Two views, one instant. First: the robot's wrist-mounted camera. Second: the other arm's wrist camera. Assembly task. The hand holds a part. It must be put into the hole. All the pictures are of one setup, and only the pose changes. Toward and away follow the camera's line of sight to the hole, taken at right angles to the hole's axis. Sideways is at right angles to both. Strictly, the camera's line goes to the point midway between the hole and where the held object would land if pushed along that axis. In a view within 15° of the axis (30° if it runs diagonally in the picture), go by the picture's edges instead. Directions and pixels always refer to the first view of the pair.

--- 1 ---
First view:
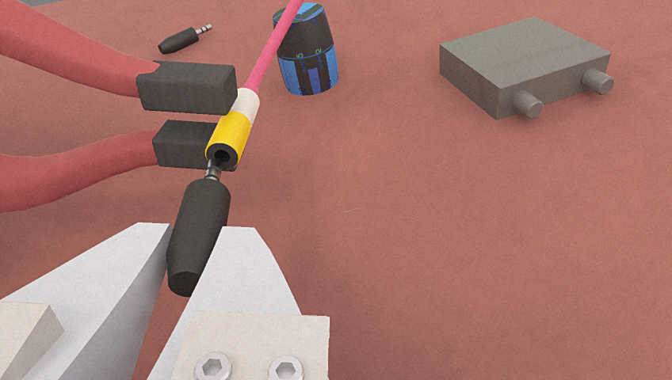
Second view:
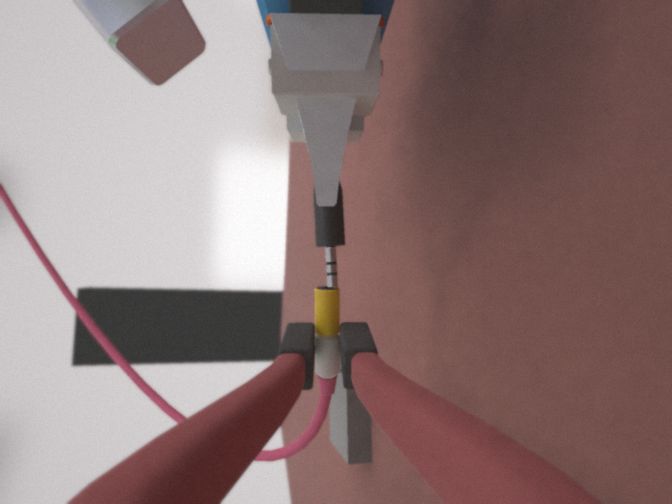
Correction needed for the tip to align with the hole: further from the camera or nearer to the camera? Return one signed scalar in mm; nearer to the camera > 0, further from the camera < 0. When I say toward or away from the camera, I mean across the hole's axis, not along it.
2

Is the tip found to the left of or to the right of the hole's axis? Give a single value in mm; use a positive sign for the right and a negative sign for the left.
-1

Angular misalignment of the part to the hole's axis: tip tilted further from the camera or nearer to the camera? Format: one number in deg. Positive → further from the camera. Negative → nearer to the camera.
6
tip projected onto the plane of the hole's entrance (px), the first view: [216, 162]
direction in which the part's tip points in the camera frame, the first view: [-0.10, -0.58, 0.81]
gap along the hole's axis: 0 mm

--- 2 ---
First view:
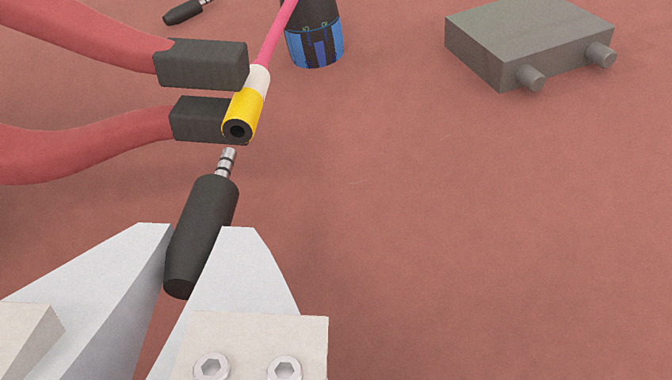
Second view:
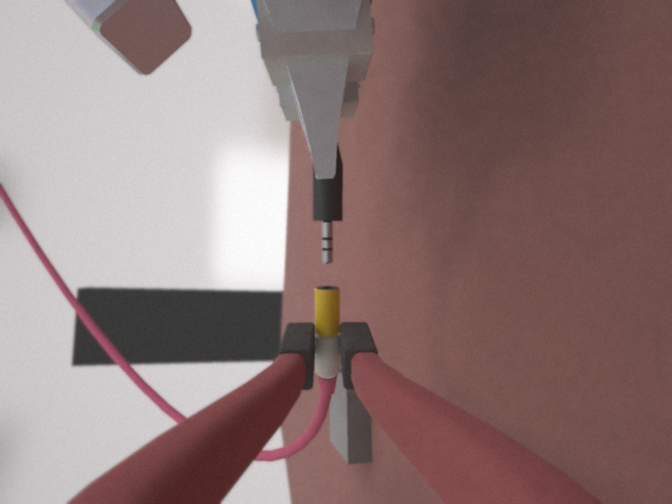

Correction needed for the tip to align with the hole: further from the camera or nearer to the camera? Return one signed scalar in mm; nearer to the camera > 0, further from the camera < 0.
0

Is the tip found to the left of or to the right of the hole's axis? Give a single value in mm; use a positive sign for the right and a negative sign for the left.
0

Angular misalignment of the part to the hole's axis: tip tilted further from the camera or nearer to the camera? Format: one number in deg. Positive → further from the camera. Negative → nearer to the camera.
0
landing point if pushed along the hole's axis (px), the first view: [237, 131]
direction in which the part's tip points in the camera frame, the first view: [0.04, -0.67, 0.74]
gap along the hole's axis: 8 mm

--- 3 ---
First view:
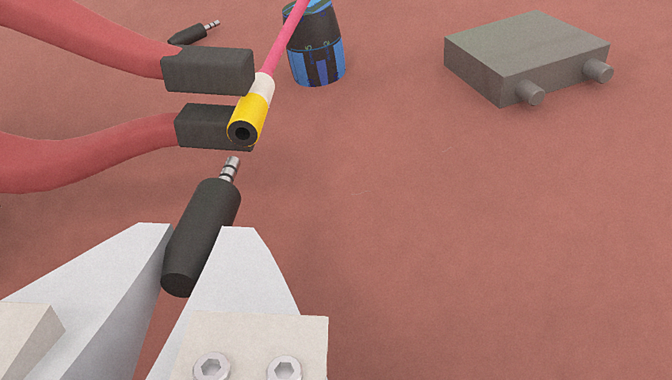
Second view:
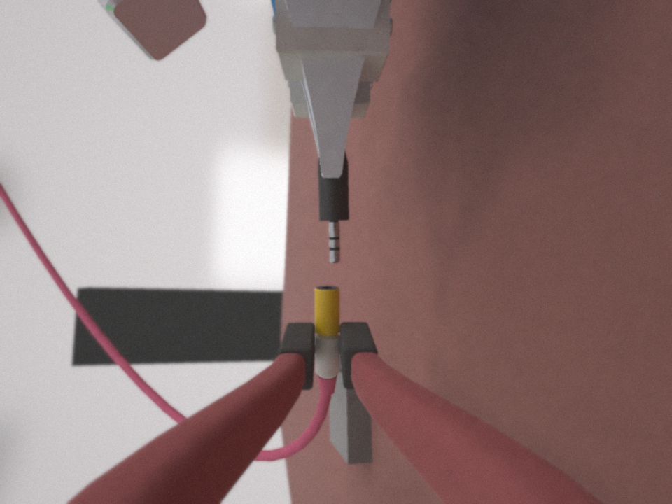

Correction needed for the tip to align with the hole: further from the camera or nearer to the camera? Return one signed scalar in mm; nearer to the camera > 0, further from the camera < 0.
3

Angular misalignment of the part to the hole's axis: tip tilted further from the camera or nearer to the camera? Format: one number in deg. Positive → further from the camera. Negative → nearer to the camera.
1
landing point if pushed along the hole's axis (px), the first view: [241, 142]
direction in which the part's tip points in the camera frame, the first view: [0.06, -0.60, 0.80]
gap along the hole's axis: 9 mm

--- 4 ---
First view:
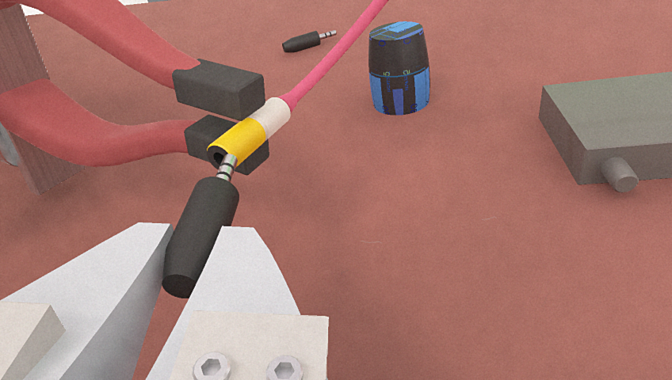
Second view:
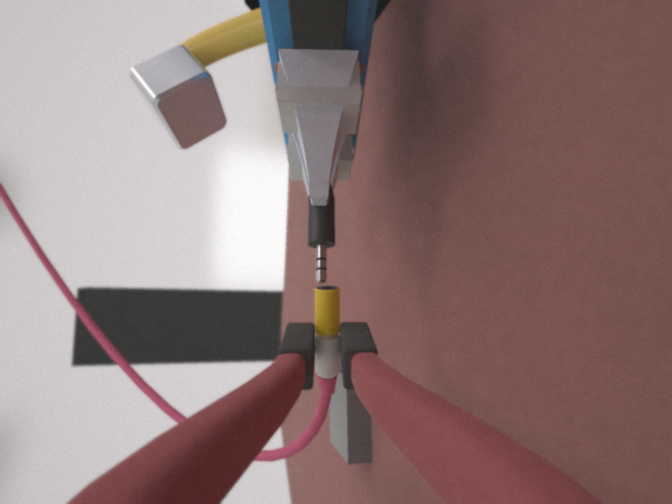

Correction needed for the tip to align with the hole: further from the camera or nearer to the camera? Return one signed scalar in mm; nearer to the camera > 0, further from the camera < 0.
-4

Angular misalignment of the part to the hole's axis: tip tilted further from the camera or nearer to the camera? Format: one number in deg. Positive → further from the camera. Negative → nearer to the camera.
16
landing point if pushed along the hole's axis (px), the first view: [233, 156]
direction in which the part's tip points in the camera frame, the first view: [0.03, -0.62, 0.79]
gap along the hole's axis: 1 mm

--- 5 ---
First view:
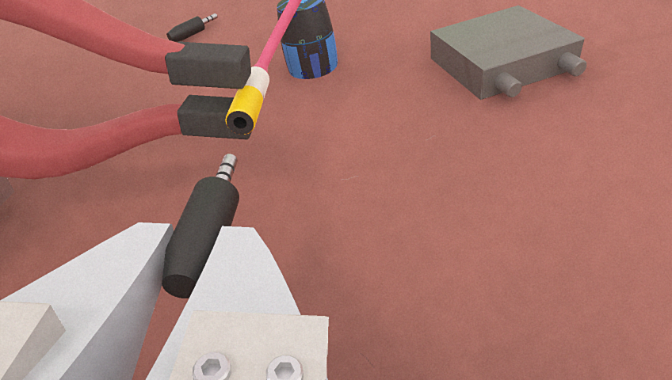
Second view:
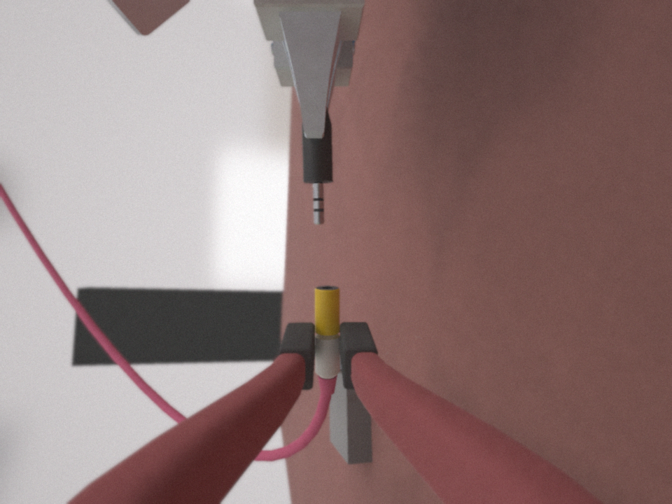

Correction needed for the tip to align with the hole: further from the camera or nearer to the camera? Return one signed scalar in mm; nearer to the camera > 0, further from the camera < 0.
-3

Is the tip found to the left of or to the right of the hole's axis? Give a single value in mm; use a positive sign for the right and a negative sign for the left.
1

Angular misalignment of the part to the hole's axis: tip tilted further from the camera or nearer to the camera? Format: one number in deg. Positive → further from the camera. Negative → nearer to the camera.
1
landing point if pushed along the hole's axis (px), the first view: [246, 114]
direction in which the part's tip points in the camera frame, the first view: [0.03, -0.62, 0.79]
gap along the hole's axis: 21 mm

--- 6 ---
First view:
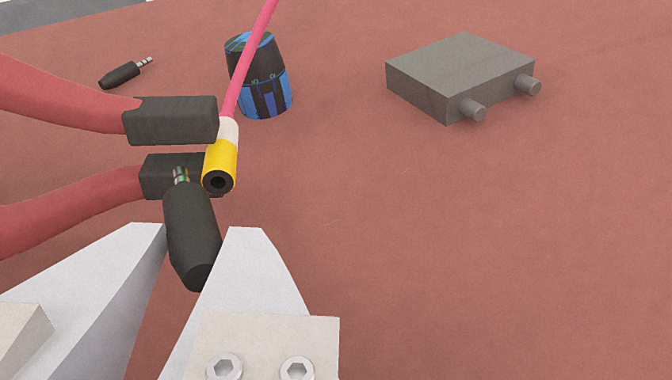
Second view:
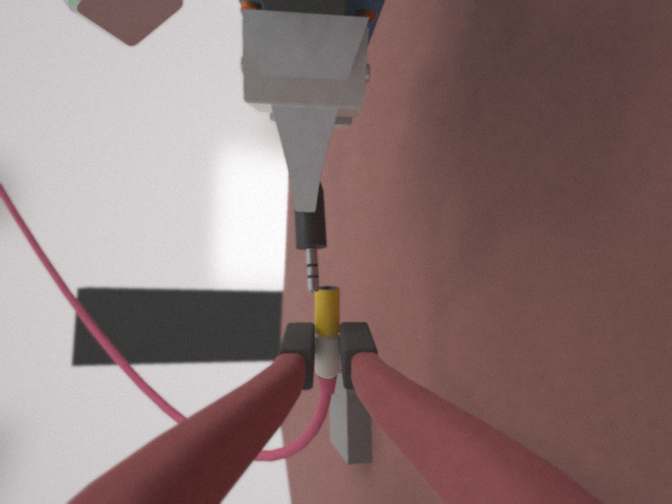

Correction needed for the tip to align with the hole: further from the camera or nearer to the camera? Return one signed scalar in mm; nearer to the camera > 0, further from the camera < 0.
-2

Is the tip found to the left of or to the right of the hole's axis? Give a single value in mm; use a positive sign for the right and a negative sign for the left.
-9

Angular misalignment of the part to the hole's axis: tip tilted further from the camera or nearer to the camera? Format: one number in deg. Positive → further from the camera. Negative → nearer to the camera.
7
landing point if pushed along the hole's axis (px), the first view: [180, 170]
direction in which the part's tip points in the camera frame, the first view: [-0.38, -0.50, 0.78]
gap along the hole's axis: 0 mm
